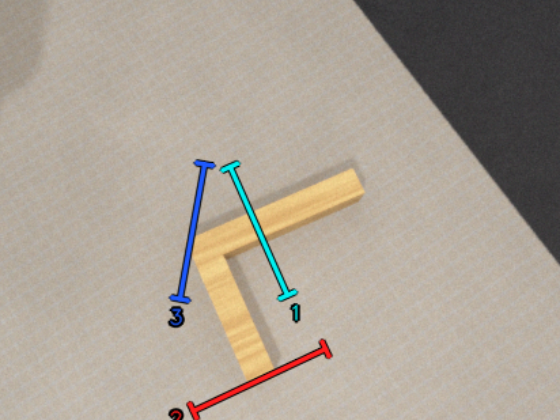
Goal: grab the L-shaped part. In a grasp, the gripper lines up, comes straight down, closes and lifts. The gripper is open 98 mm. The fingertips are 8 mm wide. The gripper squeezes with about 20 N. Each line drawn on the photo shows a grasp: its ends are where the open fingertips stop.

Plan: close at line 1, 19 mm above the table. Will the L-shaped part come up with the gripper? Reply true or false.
true
